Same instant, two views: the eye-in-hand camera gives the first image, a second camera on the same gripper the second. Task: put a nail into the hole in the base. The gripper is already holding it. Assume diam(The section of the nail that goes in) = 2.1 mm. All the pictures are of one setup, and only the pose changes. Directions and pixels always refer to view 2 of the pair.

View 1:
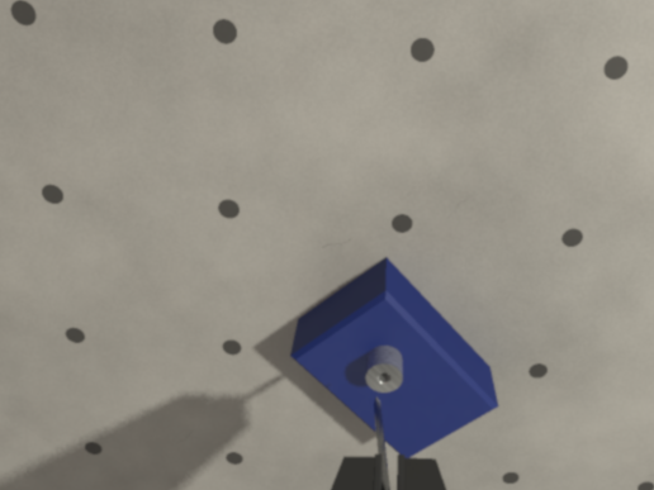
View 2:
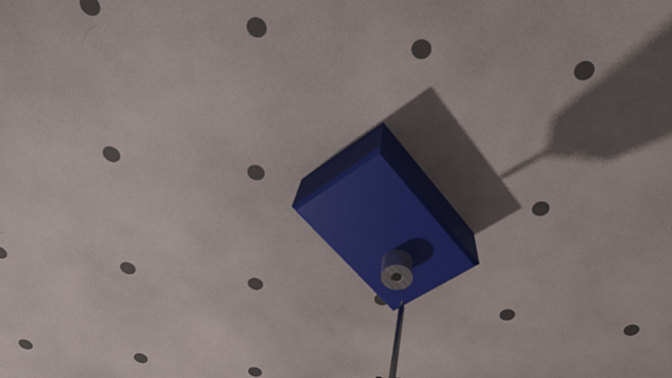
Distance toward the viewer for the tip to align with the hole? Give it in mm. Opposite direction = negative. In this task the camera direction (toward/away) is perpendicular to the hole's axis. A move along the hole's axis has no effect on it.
1.6
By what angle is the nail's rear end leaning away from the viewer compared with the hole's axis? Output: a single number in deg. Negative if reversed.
4.7

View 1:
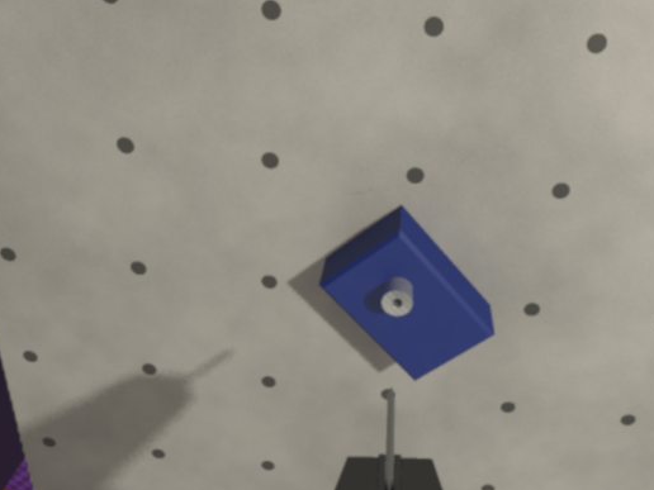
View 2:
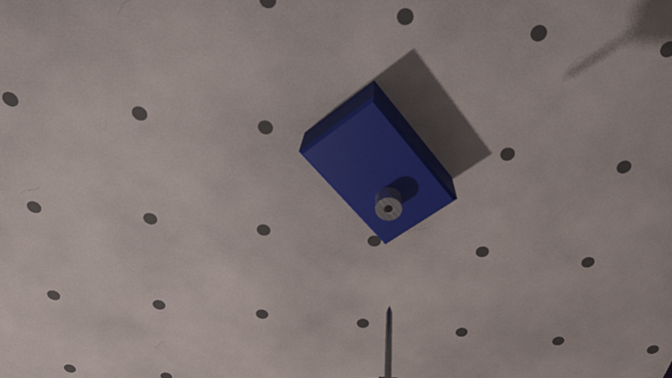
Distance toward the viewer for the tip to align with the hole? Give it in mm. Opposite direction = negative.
6.9
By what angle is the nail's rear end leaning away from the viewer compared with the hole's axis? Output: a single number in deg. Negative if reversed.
-0.3

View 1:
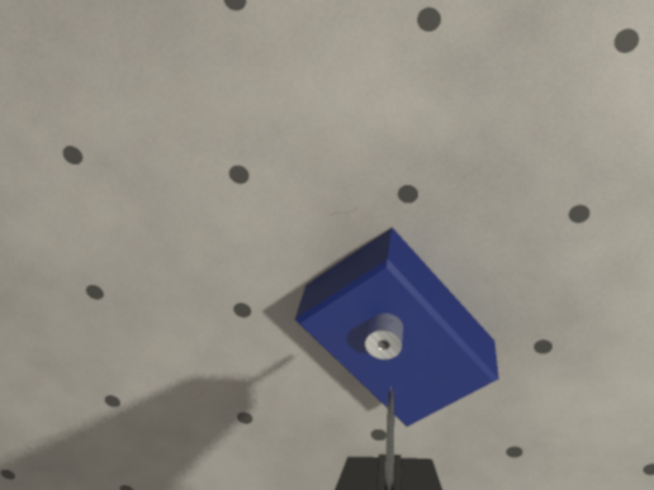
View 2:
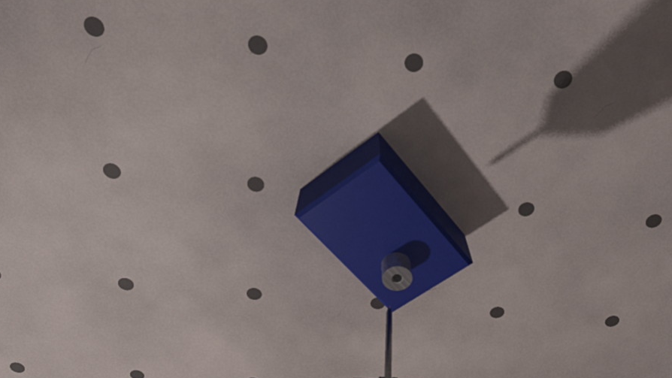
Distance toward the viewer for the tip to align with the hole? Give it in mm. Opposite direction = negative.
-1.6
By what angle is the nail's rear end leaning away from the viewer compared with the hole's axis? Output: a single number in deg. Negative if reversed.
0.5
